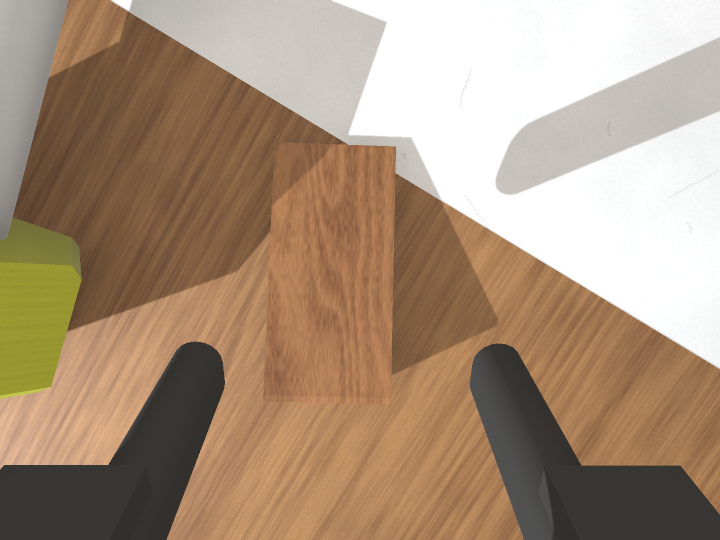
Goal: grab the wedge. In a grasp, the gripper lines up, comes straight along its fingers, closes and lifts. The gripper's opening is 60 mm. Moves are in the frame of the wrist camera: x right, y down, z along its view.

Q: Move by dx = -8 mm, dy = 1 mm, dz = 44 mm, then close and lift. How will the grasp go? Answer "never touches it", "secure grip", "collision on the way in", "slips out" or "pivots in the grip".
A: secure grip
